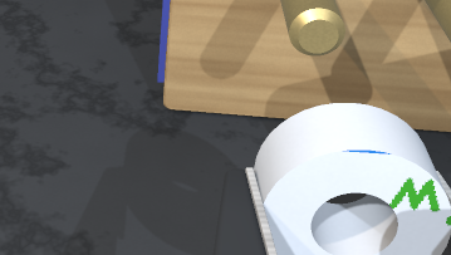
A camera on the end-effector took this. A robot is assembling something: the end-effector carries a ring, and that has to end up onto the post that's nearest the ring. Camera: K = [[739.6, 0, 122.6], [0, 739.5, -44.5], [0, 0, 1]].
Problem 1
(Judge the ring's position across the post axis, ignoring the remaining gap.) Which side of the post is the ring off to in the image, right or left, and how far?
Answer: Left, 3.7 mm
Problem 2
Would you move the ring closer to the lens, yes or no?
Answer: Yes
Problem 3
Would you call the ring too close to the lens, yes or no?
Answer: No
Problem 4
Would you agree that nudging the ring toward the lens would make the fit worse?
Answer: No
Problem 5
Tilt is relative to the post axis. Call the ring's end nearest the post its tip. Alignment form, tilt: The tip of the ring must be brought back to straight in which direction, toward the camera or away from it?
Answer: The tip must be brought back 2° toward the camera.
